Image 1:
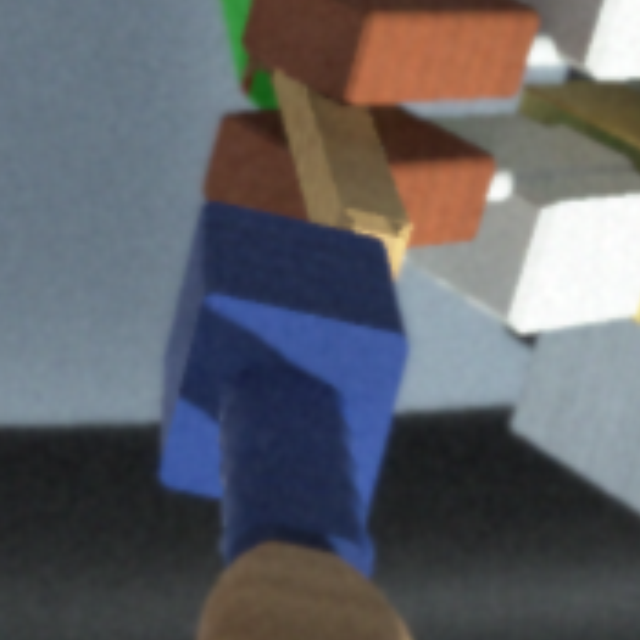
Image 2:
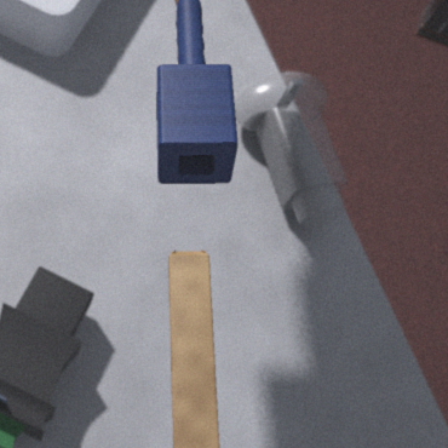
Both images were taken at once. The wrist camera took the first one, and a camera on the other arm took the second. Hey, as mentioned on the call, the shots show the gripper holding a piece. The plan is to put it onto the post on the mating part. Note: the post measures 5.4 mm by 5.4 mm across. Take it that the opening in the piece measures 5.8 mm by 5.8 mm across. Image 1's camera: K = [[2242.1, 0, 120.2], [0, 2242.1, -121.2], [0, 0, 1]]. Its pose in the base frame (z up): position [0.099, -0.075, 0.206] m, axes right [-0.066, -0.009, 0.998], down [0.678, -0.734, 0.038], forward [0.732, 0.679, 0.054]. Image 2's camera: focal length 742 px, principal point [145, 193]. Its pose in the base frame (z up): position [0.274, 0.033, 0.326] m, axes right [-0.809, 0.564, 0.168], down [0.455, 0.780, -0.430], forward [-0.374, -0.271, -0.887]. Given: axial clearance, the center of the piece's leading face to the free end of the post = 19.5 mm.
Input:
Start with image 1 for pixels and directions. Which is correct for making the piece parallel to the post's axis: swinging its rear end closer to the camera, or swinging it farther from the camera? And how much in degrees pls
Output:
Farther, 1°
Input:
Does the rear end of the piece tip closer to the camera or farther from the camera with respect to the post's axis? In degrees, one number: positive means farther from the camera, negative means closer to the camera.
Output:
-1
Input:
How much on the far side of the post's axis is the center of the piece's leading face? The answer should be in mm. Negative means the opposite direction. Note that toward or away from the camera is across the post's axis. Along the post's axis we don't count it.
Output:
-7
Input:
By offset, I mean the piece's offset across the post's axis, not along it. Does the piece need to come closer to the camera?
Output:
No.
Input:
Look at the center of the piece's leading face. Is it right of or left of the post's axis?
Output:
Left
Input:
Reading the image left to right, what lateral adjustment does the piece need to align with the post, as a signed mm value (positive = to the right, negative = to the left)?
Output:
+7 mm
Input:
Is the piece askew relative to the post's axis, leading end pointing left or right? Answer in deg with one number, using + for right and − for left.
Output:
2
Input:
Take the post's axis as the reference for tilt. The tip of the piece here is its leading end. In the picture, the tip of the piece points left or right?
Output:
right
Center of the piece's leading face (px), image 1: [273, 304]
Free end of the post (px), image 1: [369, 253]
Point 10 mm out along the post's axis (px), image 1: [387, 309]
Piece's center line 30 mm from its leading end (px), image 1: [295, 537]
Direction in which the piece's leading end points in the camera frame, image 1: [0.03, -0.21, 0.98]
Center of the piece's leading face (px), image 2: [196, 165]
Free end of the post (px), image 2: [188, 256]
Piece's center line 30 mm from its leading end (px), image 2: [189, 23]
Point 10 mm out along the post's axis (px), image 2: [185, 190]
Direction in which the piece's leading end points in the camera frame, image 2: [0.01, 0.87, -0.50]
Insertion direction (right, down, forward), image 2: [0.01, 0.89, -0.46]
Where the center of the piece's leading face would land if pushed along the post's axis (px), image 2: [202, 280]
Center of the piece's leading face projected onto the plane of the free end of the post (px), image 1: [251, 196]
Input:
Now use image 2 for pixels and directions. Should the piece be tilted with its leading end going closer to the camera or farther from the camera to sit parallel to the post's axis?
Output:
Farther
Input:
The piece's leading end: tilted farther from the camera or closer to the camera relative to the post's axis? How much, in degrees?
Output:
Closer, 3°
